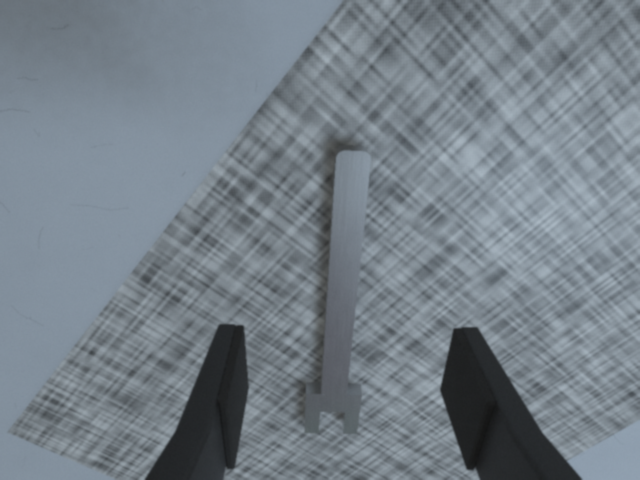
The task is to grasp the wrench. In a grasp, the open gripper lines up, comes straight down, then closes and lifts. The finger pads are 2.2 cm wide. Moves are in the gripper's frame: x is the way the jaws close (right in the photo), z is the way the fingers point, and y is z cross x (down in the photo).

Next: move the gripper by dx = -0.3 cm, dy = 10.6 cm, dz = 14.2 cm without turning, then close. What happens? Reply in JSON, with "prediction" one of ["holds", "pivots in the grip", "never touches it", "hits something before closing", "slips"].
{"prediction": "holds"}

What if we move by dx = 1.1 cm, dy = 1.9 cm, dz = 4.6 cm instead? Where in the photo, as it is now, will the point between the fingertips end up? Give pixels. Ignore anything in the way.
(363, 308)

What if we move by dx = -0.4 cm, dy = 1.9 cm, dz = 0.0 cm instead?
(328, 407)

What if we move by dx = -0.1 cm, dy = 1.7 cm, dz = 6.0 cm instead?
(332, 284)

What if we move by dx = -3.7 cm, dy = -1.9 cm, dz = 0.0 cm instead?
(197, 298)

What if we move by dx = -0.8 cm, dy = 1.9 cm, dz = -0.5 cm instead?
(316, 422)

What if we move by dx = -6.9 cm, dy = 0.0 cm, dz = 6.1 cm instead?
(156, 243)

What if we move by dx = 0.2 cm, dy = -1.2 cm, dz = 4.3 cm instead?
(346, 241)

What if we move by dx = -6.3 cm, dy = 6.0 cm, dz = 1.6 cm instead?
(158, 449)
